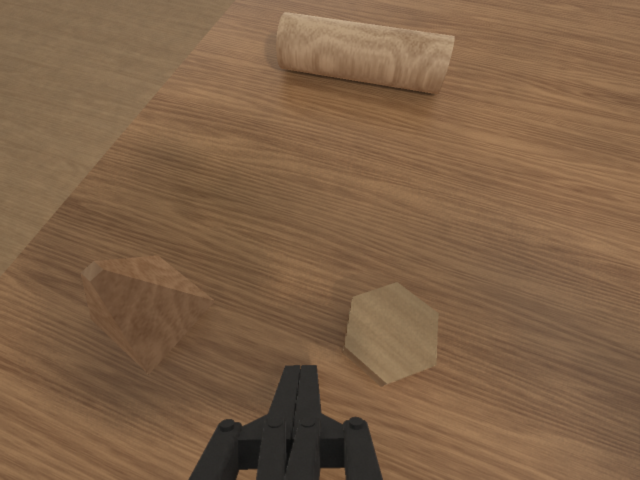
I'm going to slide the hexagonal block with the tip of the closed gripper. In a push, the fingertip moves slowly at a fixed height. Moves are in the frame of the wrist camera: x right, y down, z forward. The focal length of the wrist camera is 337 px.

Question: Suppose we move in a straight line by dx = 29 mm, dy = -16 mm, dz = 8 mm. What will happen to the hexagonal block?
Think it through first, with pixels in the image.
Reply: The push goes from (301, 375) to (361, 335).
In the image, it goes mostly right.
The center of mass is at (389, 333).
The push's line passes above the center of mass.
Pushing right, above the center of mass, turns it clockwise.
Answer: It slides, and turns clockwise by about 15° (seen from above).
